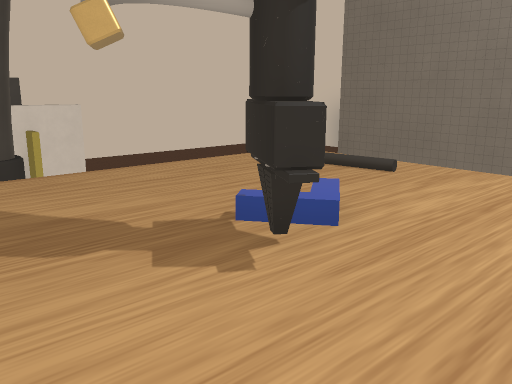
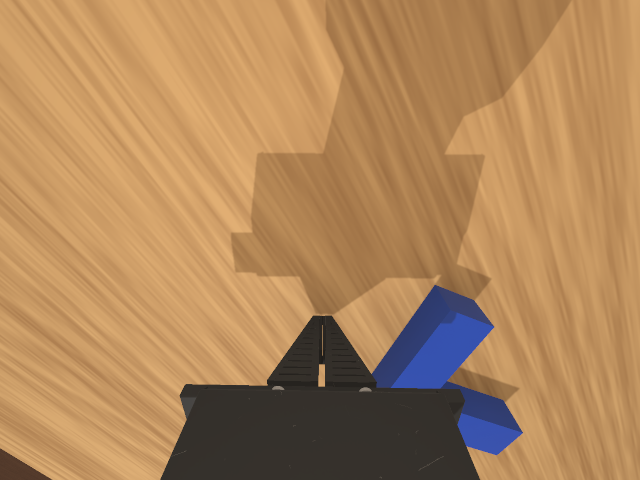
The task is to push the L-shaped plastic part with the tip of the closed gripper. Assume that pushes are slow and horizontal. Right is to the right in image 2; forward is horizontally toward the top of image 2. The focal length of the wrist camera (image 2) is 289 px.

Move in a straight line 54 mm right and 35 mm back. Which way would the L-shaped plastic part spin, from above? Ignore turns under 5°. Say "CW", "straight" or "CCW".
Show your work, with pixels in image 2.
The push goes from (322, 322) to (408, 366).
In image 2, it goes mostly right.
The center of mass is at (436, 384). Projected to the push's height, it's at (435, 380).
The push's line passes through the center of mass.
Pushing right, through the center of mass, slides it with almost no turn.
Answer: straight

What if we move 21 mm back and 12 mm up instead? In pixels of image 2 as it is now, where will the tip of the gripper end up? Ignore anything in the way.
(322, 365)
